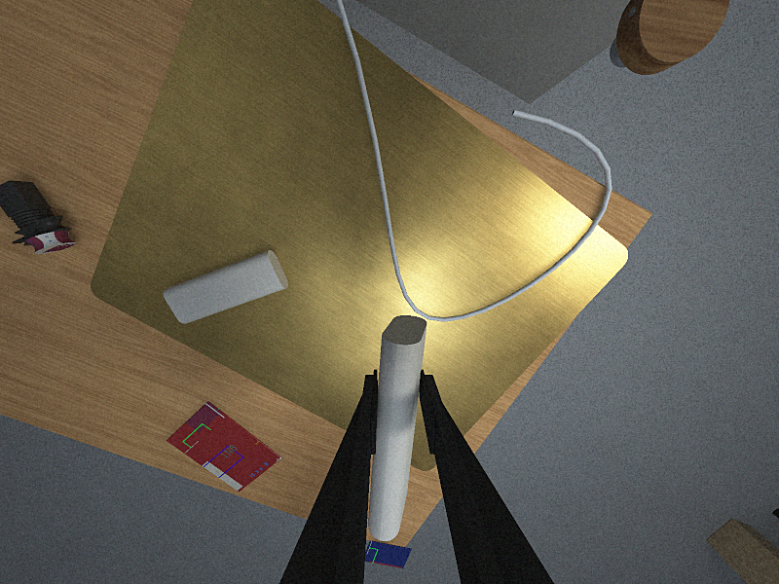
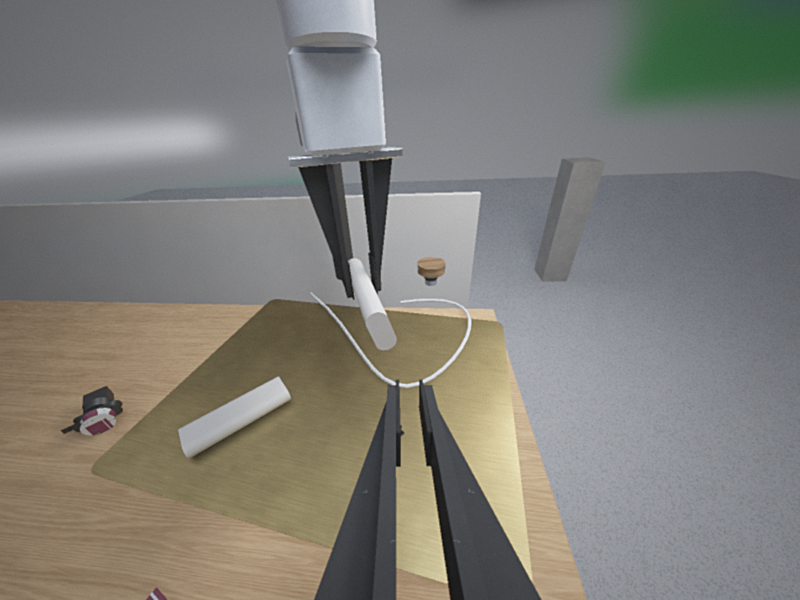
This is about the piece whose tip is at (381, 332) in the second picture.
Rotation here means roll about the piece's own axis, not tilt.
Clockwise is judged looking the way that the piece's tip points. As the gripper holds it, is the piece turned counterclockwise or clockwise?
clockwise

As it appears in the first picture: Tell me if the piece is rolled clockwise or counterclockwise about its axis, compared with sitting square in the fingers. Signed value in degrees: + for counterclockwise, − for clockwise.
-15

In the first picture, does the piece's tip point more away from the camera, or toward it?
away
